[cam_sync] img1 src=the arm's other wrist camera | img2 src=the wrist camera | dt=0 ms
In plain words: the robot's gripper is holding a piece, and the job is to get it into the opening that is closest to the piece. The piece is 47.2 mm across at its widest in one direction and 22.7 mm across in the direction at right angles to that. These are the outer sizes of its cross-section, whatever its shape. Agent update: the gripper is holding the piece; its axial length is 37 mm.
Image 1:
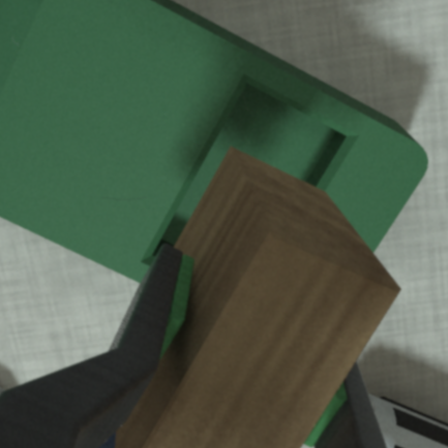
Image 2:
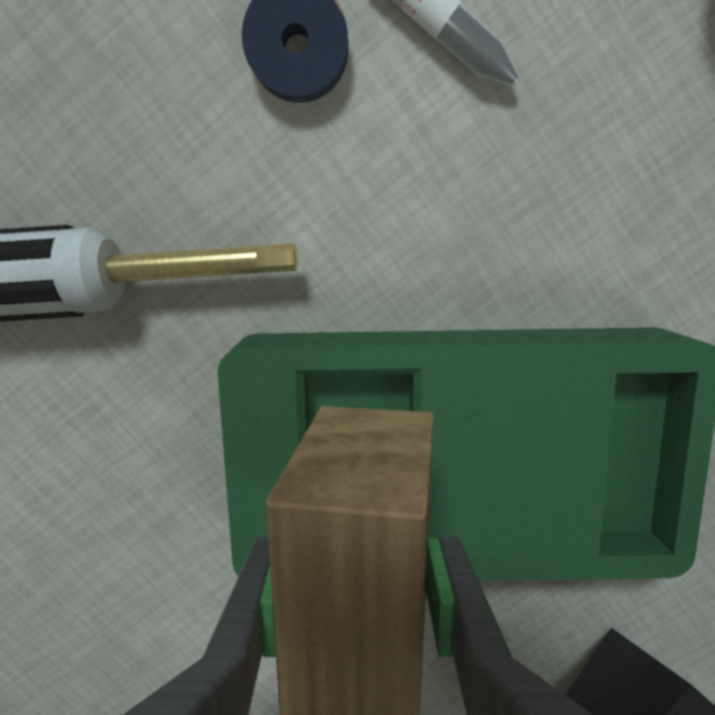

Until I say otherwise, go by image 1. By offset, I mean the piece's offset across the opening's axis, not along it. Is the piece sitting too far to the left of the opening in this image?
Yes
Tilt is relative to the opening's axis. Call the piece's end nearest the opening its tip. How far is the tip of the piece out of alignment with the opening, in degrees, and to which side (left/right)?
10 degrees, left
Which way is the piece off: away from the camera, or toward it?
away
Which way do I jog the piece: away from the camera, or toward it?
toward
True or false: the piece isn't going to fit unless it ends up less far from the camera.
True
